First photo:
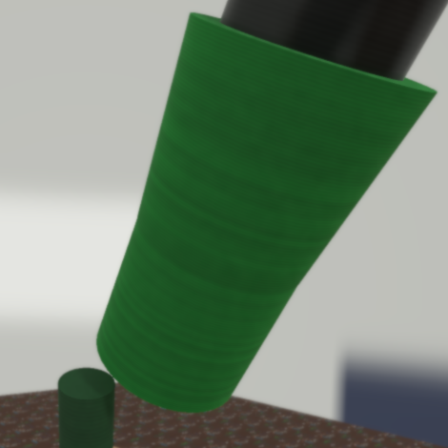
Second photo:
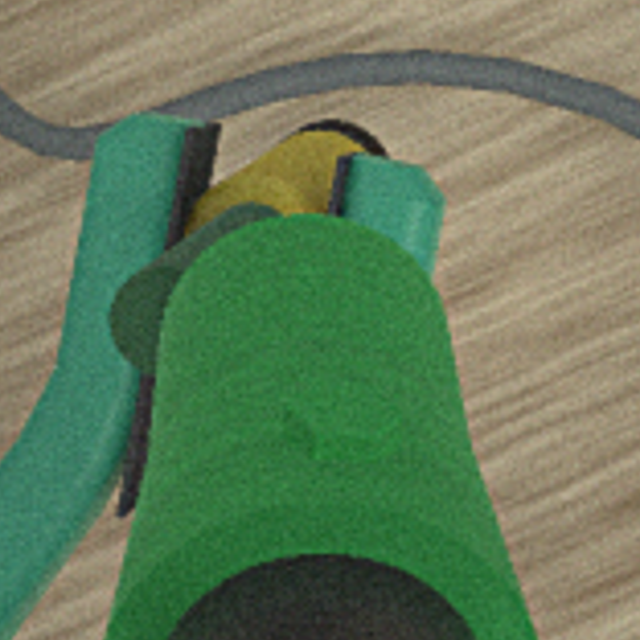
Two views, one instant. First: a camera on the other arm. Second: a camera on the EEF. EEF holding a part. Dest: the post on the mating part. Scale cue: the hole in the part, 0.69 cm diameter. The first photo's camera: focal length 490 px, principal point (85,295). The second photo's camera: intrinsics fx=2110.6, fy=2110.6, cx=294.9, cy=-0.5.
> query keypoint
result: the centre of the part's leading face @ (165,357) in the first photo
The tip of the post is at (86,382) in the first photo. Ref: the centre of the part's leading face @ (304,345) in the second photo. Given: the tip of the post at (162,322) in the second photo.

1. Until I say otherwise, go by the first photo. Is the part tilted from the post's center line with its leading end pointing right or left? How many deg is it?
15° left

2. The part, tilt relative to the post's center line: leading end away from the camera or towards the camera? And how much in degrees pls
10° away

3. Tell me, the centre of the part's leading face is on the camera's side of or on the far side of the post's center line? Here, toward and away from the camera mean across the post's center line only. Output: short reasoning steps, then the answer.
The first photo: leading end at (165,357), post at (86,382)
The second photo: leading end at (304,345), post at (162,322)
Let g be the gap along the axis, d the offset away from the first photo's camera, and s the offset to the right in the first photo
s ≈ 8.6 mm
In the first photo it looks 2.8 mm out along the axis: 0.84 g + 0.55 d - 0.05 s = 2.8
In the second photo it looks -5.2 mm out along the axis: 0.33 g - 0.78 d - 0.54 s = -5.2
Solving: g = 2.6 mm, d = 1.8 mm
Final answer: far side

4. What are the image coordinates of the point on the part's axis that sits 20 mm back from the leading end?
(240,194)

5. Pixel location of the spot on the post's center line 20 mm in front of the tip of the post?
(87,204)

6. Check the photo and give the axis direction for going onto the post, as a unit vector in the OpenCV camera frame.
[0.00, 0.92, 0.39]

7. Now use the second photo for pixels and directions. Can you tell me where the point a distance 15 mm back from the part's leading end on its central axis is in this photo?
(311,486)

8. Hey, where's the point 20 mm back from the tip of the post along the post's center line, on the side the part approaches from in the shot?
(55,410)

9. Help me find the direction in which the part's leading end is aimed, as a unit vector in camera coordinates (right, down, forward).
[-0.02, -0.30, 0.95]

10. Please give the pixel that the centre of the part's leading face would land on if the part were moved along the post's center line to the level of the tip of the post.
(313,335)

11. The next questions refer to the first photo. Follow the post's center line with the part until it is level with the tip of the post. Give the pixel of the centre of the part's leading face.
(163,377)

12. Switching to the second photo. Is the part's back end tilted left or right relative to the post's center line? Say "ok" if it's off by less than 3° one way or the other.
right

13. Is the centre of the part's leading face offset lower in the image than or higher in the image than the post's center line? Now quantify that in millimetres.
0.4 mm lower

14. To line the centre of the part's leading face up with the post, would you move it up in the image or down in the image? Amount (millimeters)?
0.4 mm up
